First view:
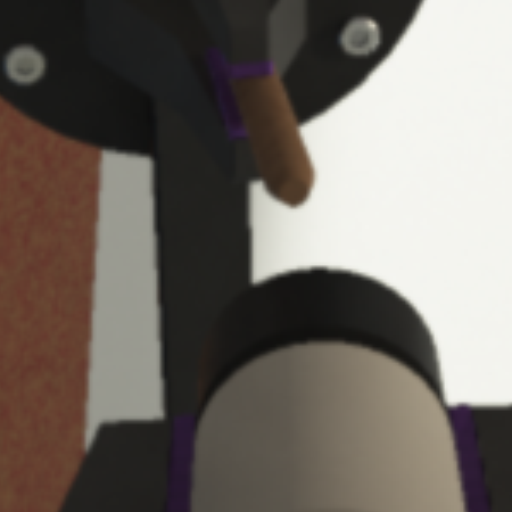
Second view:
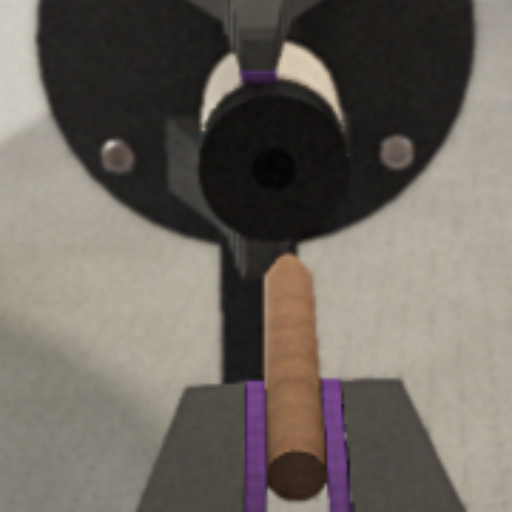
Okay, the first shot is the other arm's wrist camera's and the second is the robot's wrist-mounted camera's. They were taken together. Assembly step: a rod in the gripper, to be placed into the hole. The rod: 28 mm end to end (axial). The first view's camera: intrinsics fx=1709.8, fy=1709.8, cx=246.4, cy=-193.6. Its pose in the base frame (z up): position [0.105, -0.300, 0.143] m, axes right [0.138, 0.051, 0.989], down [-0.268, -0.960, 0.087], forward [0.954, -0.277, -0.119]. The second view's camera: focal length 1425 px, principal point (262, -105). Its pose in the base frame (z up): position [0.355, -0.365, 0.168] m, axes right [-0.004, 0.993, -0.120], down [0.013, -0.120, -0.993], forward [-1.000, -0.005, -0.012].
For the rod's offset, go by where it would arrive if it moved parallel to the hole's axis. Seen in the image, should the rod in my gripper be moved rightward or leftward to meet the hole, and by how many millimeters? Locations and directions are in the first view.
Rightward, 1.2 mm

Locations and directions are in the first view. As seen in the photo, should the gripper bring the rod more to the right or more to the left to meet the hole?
It should bring it more to the right.

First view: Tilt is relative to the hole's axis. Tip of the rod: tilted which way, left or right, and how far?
8.7° to the right

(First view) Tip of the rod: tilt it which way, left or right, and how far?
8.7° to the left

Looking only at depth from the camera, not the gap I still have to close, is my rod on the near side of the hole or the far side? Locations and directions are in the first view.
It's on the near side.

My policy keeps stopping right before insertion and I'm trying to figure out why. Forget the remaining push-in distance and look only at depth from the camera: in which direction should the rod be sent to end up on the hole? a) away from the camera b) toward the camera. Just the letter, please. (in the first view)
a
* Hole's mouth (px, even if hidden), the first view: (319, 373)
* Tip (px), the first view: (294, 193)
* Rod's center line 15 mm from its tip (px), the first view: (266, 113)
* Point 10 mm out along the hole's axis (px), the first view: (315, 291)
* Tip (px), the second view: (288, 266)
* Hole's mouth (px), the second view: (274, 169)
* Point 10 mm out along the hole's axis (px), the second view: (276, 202)
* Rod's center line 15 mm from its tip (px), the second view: (292, 368)
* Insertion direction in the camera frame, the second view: [-0.01, -0.14, 0.99]
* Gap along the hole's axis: 23.0 mm
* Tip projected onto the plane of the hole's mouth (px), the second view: (282, 180)
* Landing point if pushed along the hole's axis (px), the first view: (300, 363)

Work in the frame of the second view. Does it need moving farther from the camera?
No.

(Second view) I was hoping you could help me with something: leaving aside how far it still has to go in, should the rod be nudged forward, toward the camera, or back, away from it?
forward
